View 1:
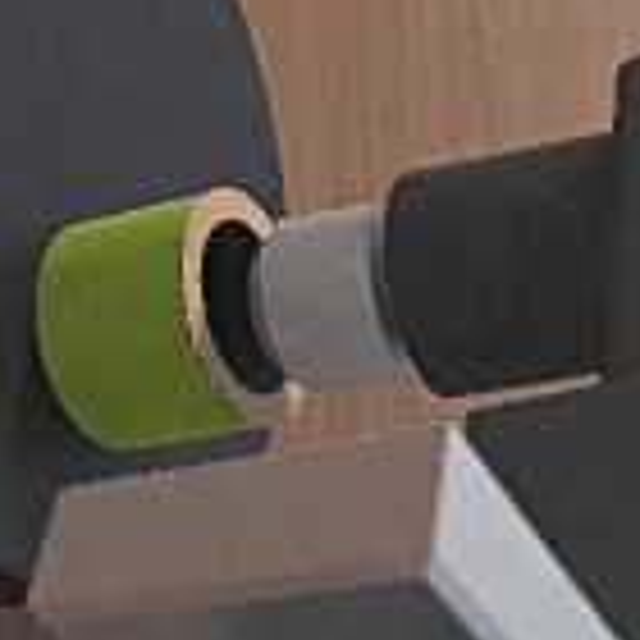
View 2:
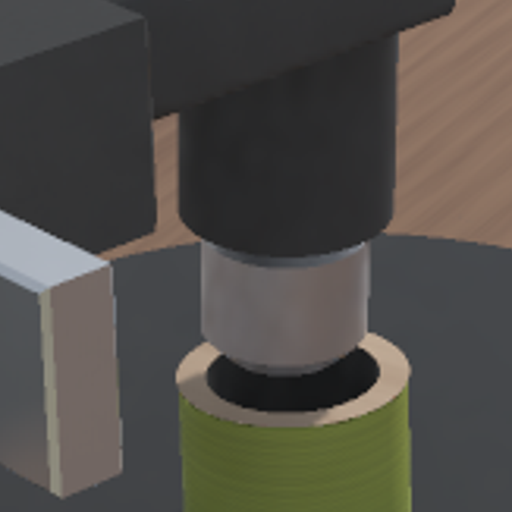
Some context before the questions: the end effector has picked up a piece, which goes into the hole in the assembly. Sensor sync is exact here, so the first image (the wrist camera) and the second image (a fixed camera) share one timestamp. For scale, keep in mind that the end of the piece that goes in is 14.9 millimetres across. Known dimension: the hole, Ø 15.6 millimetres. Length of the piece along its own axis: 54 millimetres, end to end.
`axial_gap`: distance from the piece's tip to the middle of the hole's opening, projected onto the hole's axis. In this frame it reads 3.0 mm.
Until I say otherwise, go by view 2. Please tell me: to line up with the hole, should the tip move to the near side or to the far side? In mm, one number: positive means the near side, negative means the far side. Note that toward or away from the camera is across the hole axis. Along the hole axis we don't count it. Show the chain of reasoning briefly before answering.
View 2: tip at (283, 346), hole at (292, 373)
View 1: tip at (277, 309), hole at (248, 306)
Let g be the gap along the axis, d the offset away from view 2's camera, and s the offset to the right in view 2
s ≈ -0.7 mm
In view 2 it looks 2.4 mm out along the axis: 0.9 g + 0.44 d = 2.4
In view 1 it looks 0.7 mm across the axis (down is positive): -1.0 d - 0.05 s = 0.7
Solving: g = 3.0 mm, d = -0.7 mm
=> -0.7

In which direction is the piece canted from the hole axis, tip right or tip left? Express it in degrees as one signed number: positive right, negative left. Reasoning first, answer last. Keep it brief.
Tip at (283, 346)
20 mm back along its center line: (286, 144)
If it were straight, that would be at (275, 139)
The difference has a component of 10.4 px right
At about 11.46 px/mm, that's 10.4 / 11.46 = 0.9 mm
Its tail end leans asin(0.9 / 20) = 3° that way, so its tip points left
=> -3

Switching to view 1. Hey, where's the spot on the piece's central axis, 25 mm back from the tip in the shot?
(557, 262)

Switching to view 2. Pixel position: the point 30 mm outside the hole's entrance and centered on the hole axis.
(281, 62)

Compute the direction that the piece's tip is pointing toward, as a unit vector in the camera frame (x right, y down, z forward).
[-0.02, 0.93, 0.37]

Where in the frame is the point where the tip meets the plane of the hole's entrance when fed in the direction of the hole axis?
(284, 377)

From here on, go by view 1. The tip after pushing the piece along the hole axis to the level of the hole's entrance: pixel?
(246, 316)
